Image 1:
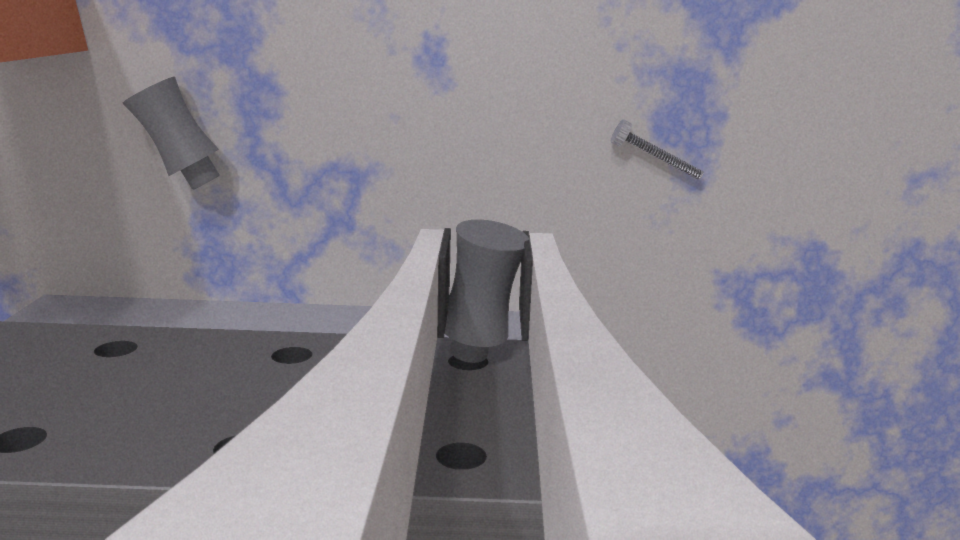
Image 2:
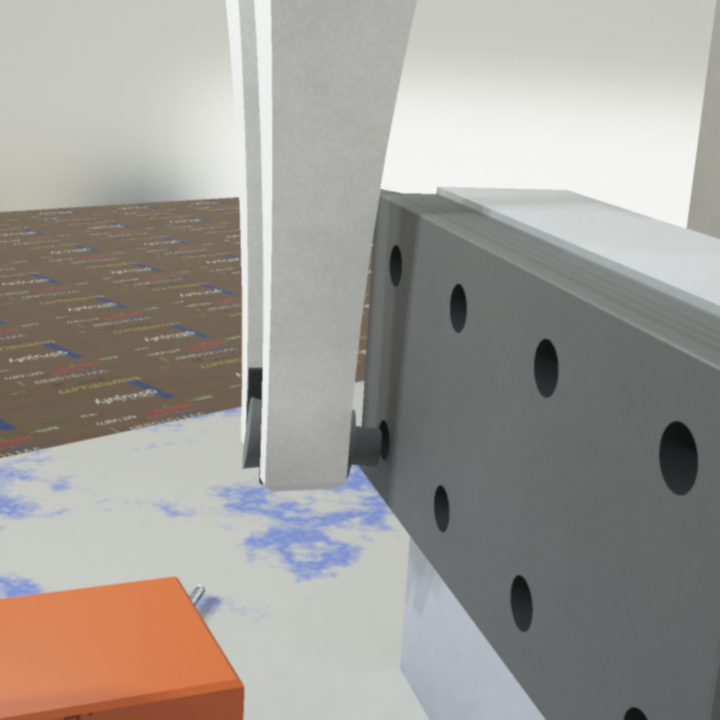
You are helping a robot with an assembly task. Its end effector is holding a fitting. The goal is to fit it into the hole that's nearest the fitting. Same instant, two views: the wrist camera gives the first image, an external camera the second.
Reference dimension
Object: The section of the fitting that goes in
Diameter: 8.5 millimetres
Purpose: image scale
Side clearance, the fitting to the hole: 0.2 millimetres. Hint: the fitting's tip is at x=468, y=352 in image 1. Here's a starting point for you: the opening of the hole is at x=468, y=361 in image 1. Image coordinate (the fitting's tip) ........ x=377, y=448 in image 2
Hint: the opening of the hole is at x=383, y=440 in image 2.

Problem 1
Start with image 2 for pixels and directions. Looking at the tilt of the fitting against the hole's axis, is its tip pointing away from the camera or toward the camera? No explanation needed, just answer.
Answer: toward

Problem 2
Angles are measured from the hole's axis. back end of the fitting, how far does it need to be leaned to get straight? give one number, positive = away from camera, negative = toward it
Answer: -6°

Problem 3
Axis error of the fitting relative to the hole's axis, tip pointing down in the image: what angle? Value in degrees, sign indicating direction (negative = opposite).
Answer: 9

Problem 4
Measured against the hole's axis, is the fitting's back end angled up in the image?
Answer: yes

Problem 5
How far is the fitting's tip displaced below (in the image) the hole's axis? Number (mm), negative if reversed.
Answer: 1.7

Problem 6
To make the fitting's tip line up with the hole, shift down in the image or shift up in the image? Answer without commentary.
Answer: up

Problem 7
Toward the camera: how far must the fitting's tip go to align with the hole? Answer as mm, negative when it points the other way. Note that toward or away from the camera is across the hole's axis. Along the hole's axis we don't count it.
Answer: 0.6
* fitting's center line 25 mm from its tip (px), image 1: x=489, y=250
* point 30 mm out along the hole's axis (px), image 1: x=472, y=229
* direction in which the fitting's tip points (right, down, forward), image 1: [-0.18, 0.89, 0.41]
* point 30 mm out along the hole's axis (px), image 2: x=248, y=444
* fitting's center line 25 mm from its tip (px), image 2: x=264, y=434
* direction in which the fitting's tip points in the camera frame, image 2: [0.98, 0.13, 0.14]
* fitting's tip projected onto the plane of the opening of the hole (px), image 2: x=383, y=447
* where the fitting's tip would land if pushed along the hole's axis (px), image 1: x=468, y=358
